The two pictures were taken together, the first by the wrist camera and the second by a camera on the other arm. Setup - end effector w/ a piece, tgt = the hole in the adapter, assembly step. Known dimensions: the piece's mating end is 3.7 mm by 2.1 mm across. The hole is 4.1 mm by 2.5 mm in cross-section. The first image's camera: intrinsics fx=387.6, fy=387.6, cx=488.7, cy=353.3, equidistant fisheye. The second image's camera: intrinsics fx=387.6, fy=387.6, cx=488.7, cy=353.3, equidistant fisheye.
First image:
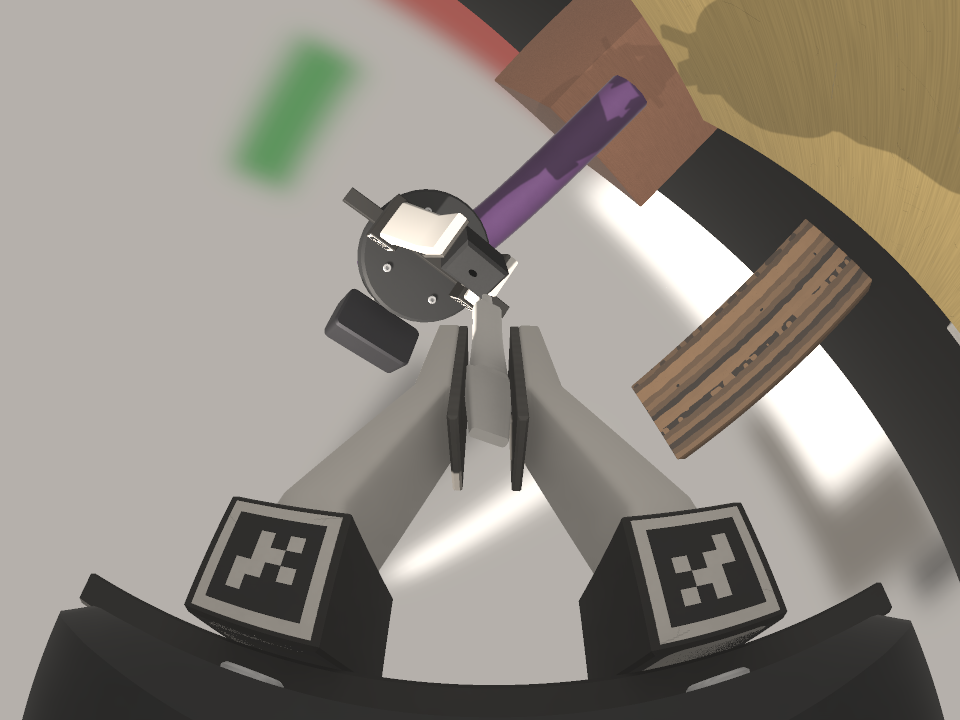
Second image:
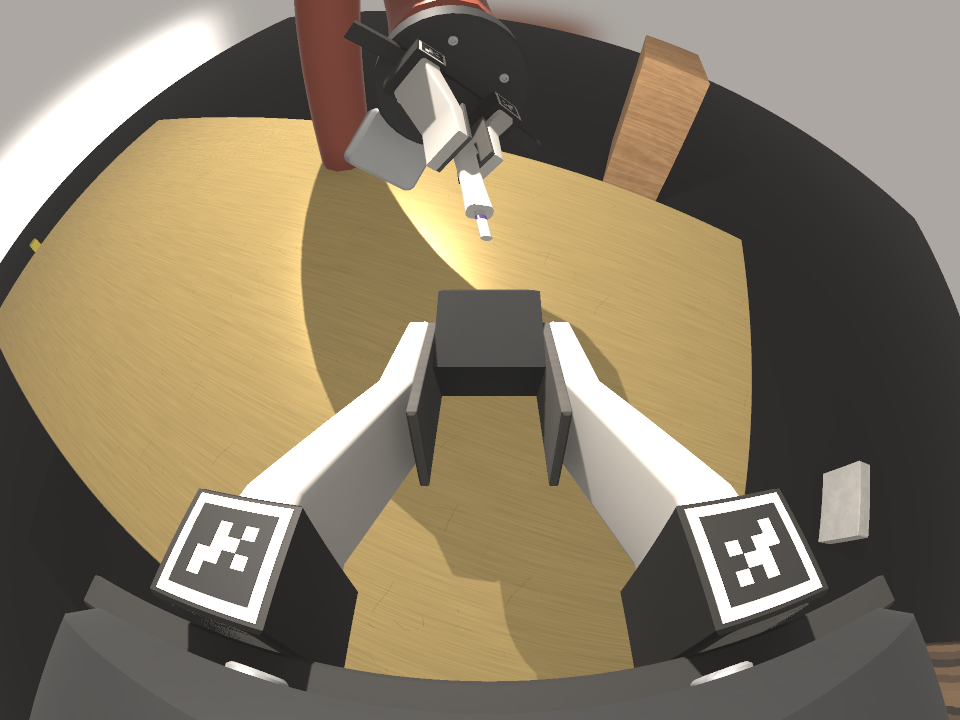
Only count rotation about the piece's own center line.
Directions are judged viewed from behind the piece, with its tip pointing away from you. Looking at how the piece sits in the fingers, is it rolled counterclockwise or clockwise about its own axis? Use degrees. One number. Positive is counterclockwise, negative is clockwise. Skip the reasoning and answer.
-24
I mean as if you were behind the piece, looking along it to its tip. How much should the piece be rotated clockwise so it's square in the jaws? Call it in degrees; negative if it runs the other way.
-24
